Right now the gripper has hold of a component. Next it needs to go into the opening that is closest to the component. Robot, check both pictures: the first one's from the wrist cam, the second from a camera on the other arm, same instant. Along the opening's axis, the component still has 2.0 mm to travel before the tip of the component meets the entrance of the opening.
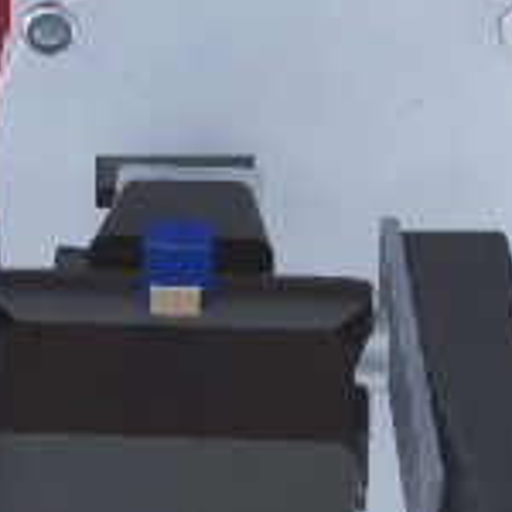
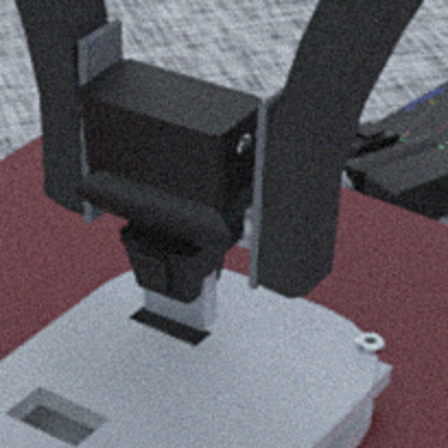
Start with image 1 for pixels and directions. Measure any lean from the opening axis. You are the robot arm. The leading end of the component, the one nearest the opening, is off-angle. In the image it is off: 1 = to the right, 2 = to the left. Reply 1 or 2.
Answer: 1
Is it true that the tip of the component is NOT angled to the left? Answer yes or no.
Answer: yes
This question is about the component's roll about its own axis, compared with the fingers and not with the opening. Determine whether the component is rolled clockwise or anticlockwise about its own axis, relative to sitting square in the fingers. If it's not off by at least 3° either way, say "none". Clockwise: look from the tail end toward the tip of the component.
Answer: none
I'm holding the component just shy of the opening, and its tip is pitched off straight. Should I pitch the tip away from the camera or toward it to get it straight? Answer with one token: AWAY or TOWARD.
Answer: AWAY
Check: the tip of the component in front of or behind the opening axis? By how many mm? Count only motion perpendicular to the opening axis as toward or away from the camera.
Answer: In front, 0.9 mm
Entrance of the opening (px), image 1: [174, 181]
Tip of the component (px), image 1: [191, 183]
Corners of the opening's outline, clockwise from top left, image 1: [95, 155], [253, 155], [253, 208], [95, 208]
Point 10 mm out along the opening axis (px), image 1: [173, 246]
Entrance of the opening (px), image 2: [169, 325]
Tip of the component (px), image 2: [180, 315]
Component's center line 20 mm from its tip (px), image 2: [175, 203]
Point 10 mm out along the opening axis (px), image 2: [171, 270]
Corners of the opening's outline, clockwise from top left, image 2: [127, 317], [145, 304], [212, 332], [195, 347]
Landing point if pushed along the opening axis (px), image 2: [180, 325]
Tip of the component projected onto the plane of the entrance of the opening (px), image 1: [190, 171]
